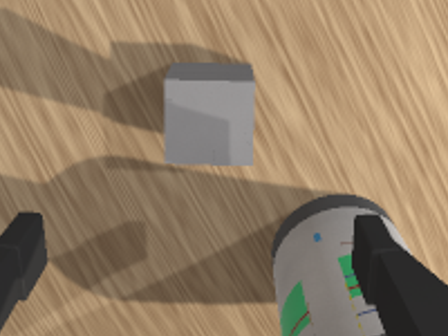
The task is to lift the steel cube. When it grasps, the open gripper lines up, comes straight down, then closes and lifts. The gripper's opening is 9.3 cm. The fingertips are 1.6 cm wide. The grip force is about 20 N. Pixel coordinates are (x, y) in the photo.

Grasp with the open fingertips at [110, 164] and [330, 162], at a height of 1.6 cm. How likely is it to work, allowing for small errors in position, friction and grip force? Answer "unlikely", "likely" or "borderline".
borderline
